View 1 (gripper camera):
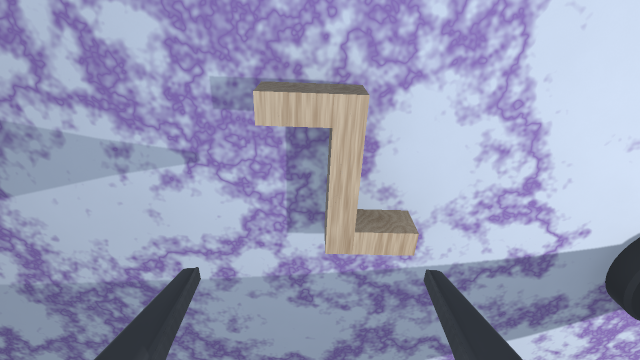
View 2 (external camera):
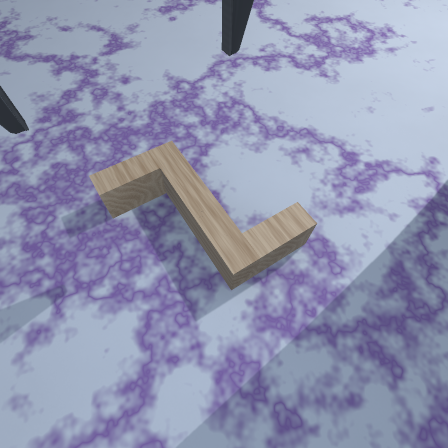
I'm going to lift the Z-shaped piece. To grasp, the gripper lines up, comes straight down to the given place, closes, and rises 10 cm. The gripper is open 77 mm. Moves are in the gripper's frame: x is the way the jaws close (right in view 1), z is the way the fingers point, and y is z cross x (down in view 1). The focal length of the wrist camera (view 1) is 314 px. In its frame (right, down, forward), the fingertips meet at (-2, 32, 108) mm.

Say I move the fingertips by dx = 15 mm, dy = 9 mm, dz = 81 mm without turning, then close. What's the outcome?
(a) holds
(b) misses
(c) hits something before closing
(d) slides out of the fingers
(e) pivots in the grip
a
